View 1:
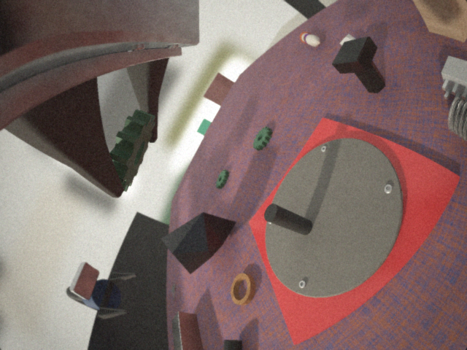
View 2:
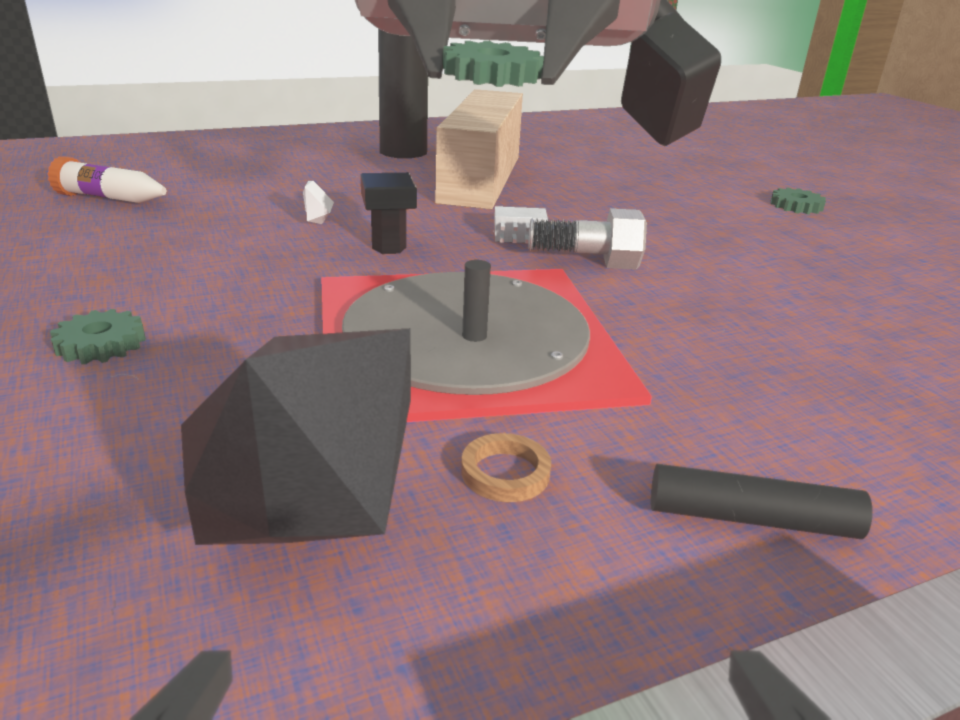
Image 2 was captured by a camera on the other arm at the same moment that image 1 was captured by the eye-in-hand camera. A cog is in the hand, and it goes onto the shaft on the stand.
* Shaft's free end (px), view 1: [270, 212]
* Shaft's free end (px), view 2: [477, 264]
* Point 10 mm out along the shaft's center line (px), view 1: [257, 206]
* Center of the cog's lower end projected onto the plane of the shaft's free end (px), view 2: [482, 264]
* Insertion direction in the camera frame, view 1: [0.84, 0.42, 0.35]
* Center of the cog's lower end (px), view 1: [139, 153]
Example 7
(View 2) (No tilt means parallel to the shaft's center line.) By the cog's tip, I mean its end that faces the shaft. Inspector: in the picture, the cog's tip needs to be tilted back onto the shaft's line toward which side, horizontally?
Right
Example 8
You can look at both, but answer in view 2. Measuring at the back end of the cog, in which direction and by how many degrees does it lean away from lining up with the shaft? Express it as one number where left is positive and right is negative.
-2°
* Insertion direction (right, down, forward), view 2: [-0.04, 0.86, 0.51]
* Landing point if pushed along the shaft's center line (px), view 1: [271, 214]
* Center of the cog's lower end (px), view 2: [491, 73]
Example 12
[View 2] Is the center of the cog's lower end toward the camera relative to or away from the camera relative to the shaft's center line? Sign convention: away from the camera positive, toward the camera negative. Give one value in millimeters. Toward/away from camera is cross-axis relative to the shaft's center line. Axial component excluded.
+1
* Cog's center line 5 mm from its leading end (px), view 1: [130, 150]
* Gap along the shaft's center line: 81 mm
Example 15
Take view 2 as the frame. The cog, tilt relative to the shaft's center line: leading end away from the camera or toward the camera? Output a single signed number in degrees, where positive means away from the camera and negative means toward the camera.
+4
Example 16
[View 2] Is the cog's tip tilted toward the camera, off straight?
No.
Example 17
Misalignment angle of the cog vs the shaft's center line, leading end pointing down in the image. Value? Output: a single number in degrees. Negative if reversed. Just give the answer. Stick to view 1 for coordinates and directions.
-4
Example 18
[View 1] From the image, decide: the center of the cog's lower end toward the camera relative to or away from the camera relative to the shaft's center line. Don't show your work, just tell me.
Toward
